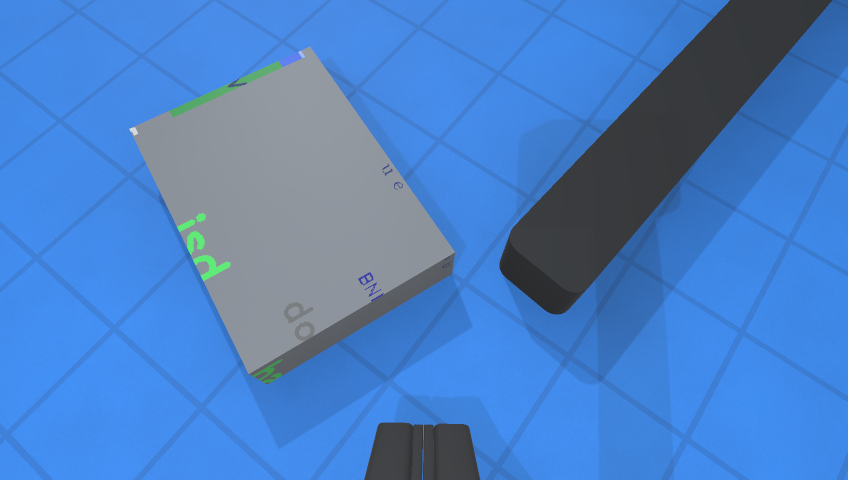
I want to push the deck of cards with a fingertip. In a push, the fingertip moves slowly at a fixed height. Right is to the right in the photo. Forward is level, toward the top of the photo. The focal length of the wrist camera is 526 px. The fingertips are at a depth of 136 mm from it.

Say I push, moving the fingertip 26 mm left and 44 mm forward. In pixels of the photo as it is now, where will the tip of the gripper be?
(335, 286)

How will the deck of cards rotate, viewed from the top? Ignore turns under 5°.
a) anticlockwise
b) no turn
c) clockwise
b
